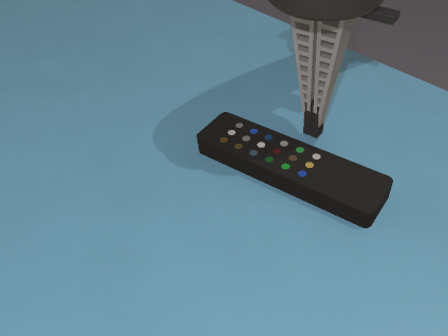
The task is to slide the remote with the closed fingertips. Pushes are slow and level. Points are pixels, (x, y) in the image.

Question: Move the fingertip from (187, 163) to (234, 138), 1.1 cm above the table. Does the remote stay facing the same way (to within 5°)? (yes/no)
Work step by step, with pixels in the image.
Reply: In the image, it goes mostly right.
The center of mass is at (288, 164).
The push's line passes above the center of mass.
Pushing right, above the center of mass, turns it clockwise.
Answer: no
